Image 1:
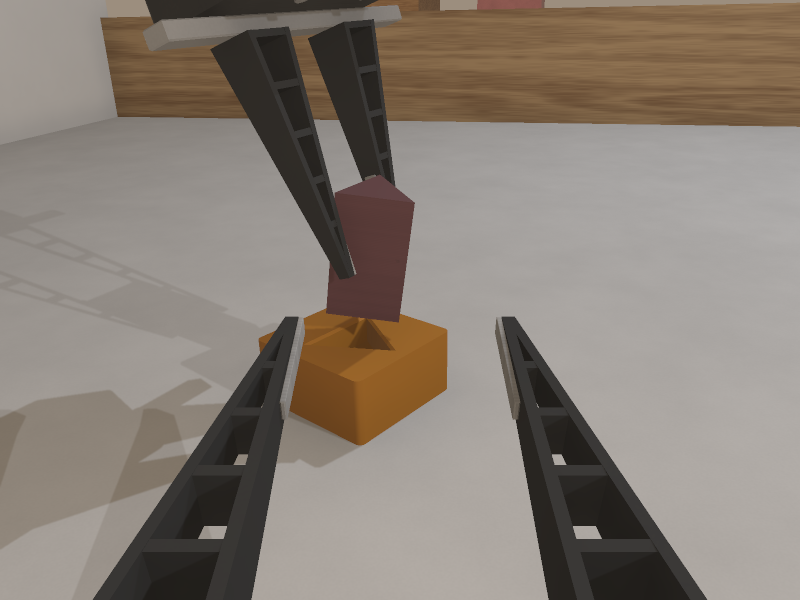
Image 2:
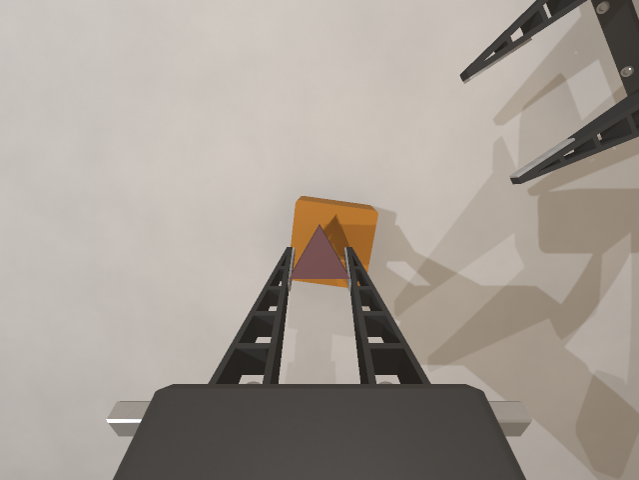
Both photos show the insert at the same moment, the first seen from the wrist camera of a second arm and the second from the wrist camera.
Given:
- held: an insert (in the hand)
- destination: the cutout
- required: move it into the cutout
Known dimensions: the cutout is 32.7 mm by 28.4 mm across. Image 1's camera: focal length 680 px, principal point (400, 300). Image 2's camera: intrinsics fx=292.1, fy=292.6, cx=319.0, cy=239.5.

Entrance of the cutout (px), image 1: (355, 335)
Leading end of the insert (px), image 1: (364, 307)
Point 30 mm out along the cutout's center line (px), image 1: (351, 263)
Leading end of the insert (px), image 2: (319, 249)
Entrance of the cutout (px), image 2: (331, 244)
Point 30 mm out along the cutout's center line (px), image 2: (332, 259)
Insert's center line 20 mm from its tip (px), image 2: (319, 253)
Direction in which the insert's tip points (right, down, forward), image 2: [0.00, -0.08, 1.00]
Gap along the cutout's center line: 8.9 mm
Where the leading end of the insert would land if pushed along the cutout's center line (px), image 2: (319, 246)
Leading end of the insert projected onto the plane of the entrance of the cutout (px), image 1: (365, 327)
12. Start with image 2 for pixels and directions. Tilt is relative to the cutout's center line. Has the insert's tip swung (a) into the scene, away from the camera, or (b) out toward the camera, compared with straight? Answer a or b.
a
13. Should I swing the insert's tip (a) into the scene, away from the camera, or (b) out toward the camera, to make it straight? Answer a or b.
b
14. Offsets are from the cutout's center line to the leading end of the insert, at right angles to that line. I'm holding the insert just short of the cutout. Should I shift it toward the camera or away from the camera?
I should shift it toward the camera.
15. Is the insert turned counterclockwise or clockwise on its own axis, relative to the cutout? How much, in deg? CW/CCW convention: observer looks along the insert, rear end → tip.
8° counterclockwise
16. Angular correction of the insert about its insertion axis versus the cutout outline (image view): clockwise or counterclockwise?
clockwise
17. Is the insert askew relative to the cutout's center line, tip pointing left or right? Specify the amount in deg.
1° left
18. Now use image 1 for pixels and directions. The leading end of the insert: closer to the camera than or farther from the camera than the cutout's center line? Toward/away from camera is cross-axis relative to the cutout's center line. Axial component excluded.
Farther
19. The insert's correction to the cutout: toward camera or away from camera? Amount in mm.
Toward camera, 6.8 mm.
